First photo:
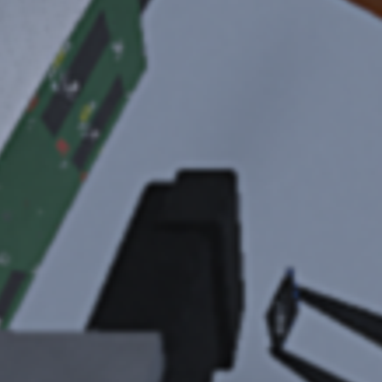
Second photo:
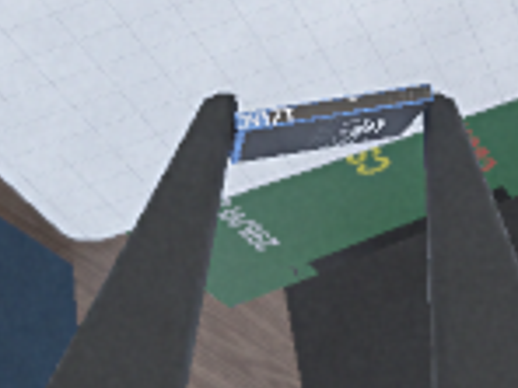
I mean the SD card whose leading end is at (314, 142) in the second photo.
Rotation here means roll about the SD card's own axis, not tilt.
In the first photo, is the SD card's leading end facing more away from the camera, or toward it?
toward
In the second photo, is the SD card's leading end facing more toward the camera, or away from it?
away
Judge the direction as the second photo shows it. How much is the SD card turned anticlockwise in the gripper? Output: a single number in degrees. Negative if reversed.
10
